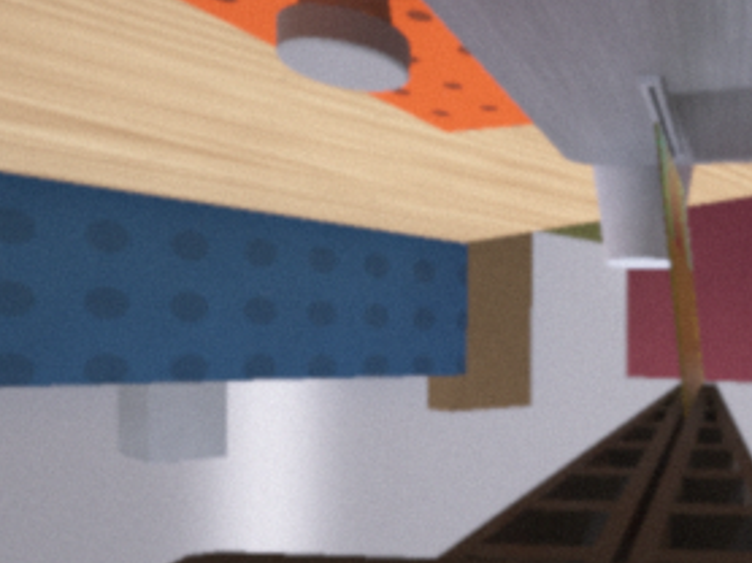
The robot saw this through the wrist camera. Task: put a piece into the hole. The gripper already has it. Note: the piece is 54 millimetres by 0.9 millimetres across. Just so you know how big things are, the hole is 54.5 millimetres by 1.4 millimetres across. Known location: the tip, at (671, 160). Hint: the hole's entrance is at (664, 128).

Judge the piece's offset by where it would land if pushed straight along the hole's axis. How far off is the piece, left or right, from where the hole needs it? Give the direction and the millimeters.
2 mm right
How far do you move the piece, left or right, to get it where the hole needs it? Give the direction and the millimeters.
2 mm left
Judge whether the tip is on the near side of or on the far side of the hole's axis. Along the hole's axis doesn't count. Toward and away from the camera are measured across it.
Far side
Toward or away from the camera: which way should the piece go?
Toward the camera
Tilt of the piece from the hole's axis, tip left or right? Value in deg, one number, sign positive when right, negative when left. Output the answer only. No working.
-6
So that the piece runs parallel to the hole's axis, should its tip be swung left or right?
Right
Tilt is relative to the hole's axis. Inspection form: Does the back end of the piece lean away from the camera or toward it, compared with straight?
The back end leans 4° toward the camera.
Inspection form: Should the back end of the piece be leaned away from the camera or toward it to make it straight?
The back end should be leaned 4° away from the camera.
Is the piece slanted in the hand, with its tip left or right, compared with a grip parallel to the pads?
Left
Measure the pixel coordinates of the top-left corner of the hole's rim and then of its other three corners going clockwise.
(648, 88), (654, 88), (676, 157), (672, 157)
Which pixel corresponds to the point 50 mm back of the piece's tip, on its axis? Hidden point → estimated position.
(689, 337)
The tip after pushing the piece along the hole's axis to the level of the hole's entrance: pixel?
(671, 139)
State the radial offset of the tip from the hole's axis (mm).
9 mm
